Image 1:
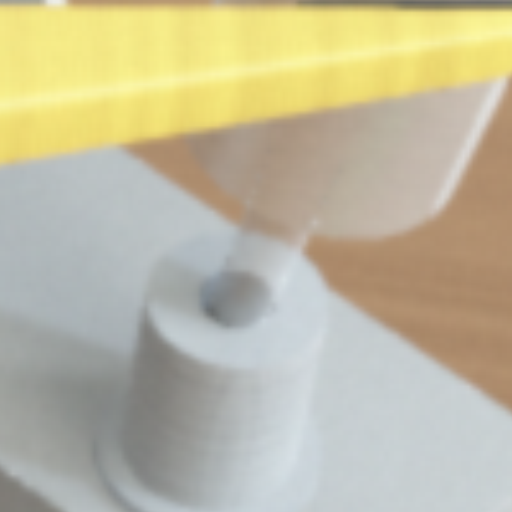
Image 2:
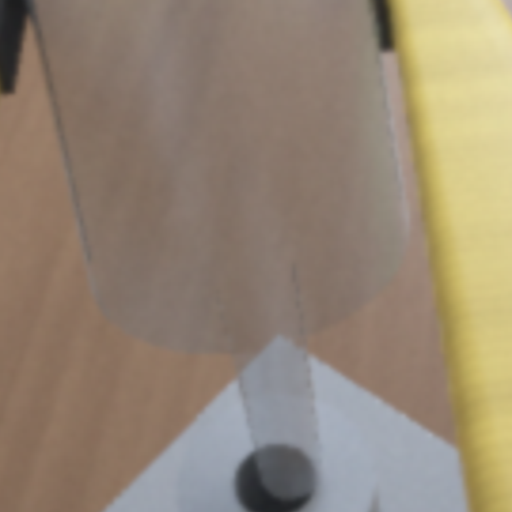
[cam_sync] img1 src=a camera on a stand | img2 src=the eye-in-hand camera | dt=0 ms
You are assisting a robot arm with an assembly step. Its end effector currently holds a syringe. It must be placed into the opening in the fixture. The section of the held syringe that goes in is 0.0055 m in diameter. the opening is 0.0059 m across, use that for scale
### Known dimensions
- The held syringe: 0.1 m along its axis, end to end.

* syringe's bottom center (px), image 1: (238, 306)
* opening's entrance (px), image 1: (236, 298)
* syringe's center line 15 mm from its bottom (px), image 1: (301, 168)
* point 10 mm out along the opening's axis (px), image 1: (254, 208)
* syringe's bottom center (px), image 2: (292, 473)
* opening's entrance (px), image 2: (275, 480)
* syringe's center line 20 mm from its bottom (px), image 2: (246, 227)
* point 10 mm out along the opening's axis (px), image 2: (256, 380)
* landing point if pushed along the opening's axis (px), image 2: (293, 479)
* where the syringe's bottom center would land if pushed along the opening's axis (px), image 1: (237, 311)
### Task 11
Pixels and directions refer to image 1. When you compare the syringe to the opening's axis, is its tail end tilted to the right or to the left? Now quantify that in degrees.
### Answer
right, 9.7 degrees
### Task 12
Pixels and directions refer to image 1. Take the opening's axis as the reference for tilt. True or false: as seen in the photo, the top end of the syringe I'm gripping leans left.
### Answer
False
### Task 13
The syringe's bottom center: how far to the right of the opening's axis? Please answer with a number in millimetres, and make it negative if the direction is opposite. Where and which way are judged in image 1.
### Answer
0.3
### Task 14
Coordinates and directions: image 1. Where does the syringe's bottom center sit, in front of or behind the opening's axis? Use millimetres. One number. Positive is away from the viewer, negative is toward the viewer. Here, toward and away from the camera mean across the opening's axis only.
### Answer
-1.3
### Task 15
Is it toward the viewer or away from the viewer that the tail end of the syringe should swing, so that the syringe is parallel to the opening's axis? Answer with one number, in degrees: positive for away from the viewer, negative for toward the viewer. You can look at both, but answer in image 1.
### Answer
-3.7
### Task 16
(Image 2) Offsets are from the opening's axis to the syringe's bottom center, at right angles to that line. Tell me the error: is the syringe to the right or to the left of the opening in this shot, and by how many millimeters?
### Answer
To the right, 1.3 millimeters
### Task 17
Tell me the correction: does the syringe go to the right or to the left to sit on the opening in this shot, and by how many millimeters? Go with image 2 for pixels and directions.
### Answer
To the left, 1.3 millimeters
